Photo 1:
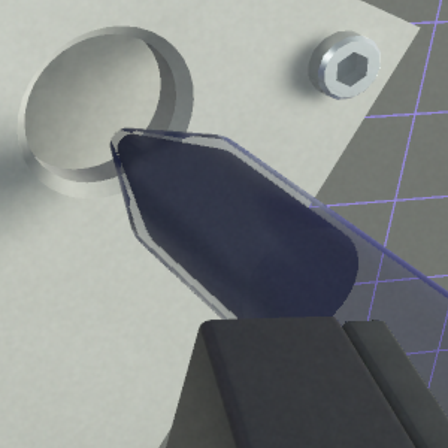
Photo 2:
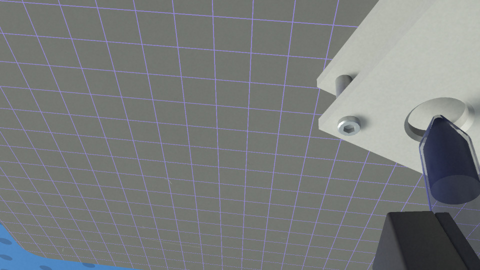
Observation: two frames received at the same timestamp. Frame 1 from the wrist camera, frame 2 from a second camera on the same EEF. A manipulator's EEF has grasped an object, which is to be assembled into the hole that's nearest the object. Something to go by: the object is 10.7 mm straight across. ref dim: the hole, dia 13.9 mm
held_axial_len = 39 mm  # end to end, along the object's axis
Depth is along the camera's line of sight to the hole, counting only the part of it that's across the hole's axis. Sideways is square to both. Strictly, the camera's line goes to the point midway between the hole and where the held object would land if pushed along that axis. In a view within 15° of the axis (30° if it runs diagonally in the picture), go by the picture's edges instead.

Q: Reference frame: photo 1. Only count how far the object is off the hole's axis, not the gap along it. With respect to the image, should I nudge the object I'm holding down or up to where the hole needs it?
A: up
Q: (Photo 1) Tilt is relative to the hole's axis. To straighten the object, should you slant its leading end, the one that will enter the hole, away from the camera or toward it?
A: away
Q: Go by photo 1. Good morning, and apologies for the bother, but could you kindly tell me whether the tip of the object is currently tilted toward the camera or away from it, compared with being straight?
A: Toward
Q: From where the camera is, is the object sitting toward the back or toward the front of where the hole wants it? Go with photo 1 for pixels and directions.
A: back
